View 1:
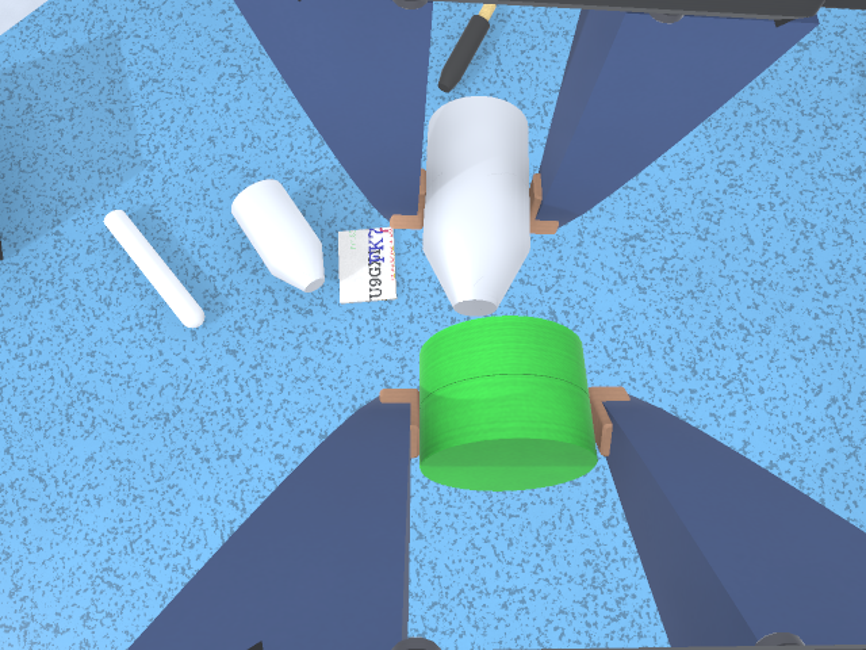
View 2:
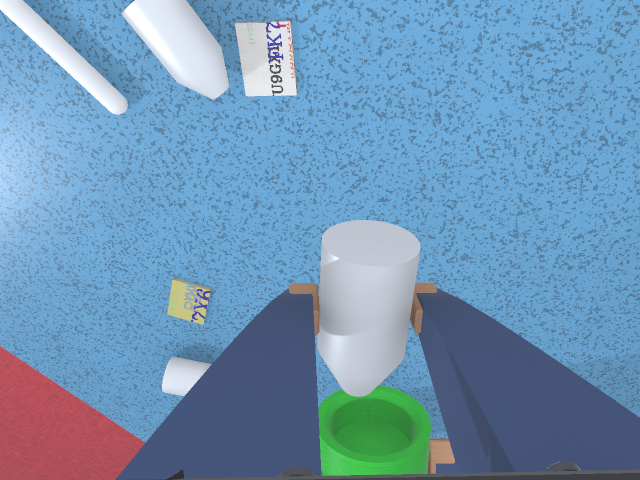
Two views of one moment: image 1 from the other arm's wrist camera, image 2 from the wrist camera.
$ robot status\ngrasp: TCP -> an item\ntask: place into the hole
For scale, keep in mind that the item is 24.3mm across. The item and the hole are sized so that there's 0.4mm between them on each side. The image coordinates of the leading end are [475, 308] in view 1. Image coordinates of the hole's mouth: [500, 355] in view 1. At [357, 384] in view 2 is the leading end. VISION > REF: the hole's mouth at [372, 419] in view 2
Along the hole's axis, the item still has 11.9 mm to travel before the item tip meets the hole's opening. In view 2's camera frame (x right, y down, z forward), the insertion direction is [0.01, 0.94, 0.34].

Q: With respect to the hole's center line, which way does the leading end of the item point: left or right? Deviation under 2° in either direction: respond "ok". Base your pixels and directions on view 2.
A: left

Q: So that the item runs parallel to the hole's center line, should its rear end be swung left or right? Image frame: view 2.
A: left

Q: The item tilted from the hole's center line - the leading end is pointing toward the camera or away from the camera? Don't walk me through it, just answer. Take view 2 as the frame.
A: away

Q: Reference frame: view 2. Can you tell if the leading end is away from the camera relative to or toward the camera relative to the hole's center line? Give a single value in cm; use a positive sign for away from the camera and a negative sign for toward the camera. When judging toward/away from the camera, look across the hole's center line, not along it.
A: 0.0

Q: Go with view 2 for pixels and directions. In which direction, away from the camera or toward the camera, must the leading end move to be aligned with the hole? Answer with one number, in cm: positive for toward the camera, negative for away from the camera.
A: 0.0
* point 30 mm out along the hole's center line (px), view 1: [492, 239]
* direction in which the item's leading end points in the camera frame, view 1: [-0.04, 0.93, -0.36]
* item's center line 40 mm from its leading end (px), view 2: [368, 266]
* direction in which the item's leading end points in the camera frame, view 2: [-0.04, 0.88, 0.47]
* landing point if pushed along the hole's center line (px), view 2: [356, 418]
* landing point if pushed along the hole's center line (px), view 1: [477, 357]
